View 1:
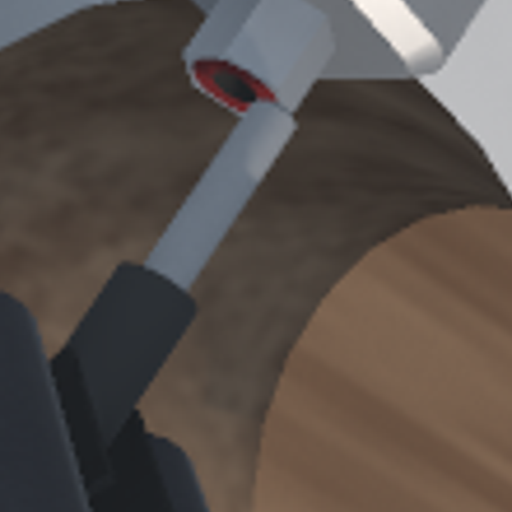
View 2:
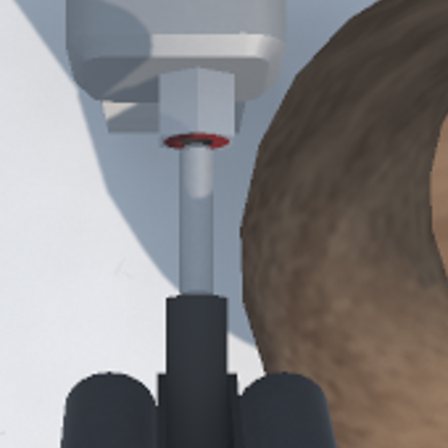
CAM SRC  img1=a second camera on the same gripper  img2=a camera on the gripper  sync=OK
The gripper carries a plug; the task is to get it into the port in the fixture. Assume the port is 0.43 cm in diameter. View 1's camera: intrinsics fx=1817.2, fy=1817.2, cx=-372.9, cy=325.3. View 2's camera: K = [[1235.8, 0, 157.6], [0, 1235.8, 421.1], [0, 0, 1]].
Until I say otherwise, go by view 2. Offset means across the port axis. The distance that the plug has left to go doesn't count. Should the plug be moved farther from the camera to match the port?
Yes

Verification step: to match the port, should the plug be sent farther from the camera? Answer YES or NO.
YES

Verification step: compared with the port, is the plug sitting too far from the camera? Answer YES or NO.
NO
